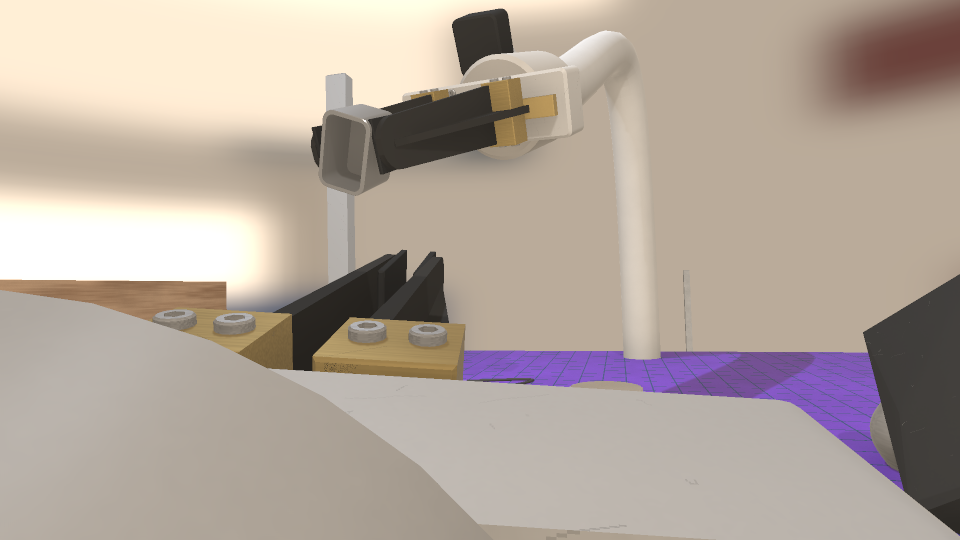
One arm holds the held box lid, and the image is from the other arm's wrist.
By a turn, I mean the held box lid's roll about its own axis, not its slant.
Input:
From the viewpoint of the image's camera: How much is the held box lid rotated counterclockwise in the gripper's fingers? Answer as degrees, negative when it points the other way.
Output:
-22
